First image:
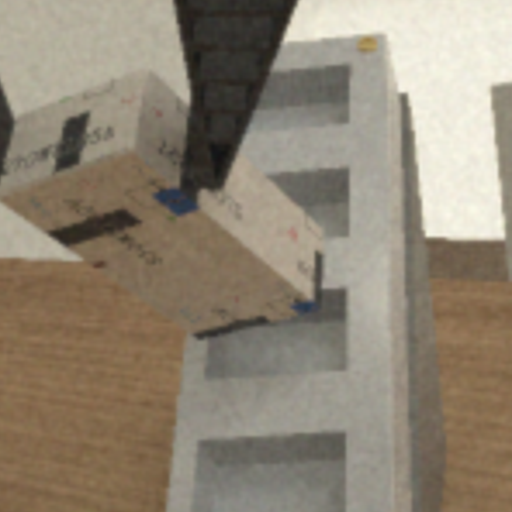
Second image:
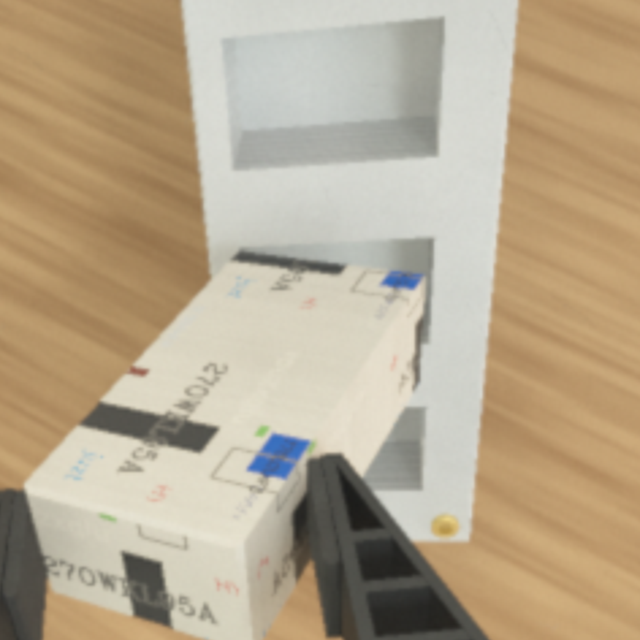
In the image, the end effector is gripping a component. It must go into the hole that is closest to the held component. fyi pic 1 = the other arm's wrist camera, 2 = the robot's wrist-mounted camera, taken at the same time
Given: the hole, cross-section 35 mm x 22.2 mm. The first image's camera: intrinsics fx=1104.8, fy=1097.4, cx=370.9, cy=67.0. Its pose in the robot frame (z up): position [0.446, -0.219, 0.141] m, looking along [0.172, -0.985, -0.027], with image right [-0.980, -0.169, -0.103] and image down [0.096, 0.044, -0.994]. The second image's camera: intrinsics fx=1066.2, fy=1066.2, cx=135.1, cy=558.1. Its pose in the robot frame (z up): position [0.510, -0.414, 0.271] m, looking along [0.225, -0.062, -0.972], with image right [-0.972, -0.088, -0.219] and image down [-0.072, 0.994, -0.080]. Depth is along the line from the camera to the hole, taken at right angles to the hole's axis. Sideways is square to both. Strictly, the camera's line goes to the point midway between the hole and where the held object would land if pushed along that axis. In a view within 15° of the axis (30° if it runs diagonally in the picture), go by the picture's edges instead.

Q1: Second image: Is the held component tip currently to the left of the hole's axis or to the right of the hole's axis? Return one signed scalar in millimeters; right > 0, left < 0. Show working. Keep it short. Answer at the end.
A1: Tip at (330, 313), hole at (336, 296)
Gap along the axis ≈ 14.3 mm
Pushed straight in, it lands at (333, 273)
Its miss has a component of 3.9 px left
Scale that way ≈ 5.42 px/mm
Offset = 3.9 / 5.42 = 0.7 mm
Final answer: -0.7
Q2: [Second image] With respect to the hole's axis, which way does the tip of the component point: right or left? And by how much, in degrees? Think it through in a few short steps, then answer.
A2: Tip at (330, 313)
50 mm back along its center line: (202, 483)
If it were straight, that would be at (317, 498)
The difference has a component of 116.3 px left
At about 6.89 px/mm, that's 116.3 / 6.89 = 16.9 mm
Its rear end leans asin(16.9 / 50) = 20° that way, so its tip points right
Final answer: 20° right
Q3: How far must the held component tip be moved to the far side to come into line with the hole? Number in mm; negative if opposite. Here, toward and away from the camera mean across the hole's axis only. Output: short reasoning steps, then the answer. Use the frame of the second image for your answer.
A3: The second image: tip at (330, 313), hole at (336, 296)
The first image: tip at (263, 287), hole at (277, 332)
Let g be the gap along the axis, d the offset away from the second image's camera, and s the offset to the right in the second image
s ≈ -0.7 mm
In the second image it looks 3.0 mm out along the axis: 0.5 g + 0.87 d = 3.0
In the first image it looks 11.0 mm out along the axis: 0.49 g - 0.75 d - 0.44 s = 11.0
Solving: g = 14.4 mm, d = -4.8 mm
Final answer: 4.8
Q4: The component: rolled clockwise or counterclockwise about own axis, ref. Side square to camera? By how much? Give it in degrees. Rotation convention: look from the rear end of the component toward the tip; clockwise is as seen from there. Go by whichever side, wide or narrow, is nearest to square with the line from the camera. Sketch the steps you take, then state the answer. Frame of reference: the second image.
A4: Across its tip, its midline runs from (248, 301) to (419, 327)
Square to the camera, that would run from (258, 259) to (403, 368)
So it's rolled about 33° counterclockwise
Final answer: 33° counterclockwise
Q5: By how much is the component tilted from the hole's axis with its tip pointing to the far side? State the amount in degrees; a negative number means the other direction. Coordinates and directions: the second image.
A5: -1
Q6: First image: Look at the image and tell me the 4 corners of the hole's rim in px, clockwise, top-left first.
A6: (211, 297), (348, 287), (347, 370), (203, 380)
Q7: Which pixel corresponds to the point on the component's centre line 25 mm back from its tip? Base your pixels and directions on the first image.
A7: (203, 238)
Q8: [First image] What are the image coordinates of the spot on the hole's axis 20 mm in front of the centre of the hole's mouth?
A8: (258, 294)
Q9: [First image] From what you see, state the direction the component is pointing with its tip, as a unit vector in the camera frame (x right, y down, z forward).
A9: [0.47, 0.57, 0.67]
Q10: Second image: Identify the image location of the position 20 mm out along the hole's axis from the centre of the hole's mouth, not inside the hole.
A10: (332, 355)
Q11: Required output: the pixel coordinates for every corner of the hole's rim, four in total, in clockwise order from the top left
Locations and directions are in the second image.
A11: (239, 247), (434, 236), (429, 344), (247, 350)
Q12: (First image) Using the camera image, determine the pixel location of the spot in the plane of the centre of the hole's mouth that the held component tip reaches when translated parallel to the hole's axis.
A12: (276, 314)
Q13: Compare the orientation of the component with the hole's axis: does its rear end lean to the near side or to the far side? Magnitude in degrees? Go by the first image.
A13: 9° to the far side
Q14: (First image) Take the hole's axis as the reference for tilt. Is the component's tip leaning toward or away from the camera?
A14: It's leaning toward the camera.
